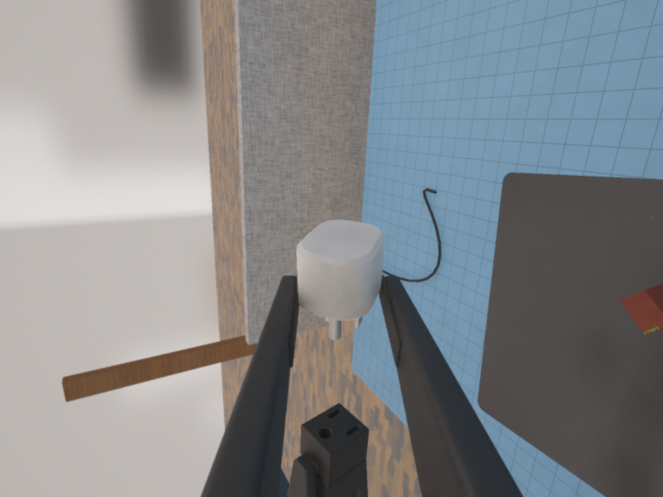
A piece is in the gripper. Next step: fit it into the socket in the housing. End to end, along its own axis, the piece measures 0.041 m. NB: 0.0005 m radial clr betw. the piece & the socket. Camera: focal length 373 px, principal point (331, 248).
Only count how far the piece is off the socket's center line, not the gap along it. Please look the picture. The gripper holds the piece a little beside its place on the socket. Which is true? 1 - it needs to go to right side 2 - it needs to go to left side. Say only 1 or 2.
1
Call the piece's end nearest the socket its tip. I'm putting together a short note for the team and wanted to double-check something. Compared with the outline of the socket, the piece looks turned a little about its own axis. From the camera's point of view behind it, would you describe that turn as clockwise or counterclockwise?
Counterclockwise
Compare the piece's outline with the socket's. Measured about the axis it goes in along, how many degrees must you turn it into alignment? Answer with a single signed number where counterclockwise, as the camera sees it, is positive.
-30 degrees
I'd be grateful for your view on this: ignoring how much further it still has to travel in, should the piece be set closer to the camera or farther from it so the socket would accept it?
farther
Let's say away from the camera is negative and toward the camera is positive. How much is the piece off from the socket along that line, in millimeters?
+2.1 mm
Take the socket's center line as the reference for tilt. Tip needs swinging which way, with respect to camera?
Toward the camera.
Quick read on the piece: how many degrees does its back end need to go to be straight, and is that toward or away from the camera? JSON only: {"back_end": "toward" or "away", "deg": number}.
{"back_end": "away", "deg": 7}
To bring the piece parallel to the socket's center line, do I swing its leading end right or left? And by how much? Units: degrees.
2 deg left
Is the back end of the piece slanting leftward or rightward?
It slants leftward.
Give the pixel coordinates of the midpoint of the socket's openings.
(335, 426)
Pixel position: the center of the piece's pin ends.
(339, 328)
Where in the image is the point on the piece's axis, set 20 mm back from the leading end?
(341, 286)
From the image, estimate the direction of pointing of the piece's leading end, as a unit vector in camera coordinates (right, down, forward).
[-0.01, 0.90, 0.44]
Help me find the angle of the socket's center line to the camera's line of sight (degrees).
45
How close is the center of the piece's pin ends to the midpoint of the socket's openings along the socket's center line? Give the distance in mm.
53.3 mm
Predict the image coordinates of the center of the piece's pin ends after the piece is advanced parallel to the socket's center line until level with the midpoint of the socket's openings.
(333, 429)
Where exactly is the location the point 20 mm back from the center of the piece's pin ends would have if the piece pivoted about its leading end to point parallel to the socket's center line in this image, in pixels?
(342, 283)
